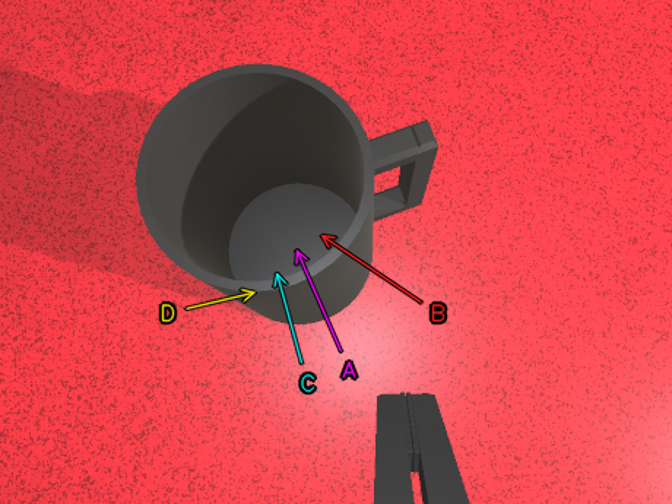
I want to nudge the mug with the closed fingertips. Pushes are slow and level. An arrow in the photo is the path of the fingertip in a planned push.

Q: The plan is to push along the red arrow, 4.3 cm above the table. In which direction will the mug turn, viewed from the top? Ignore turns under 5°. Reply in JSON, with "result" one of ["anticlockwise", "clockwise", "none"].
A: {"result": "none"}
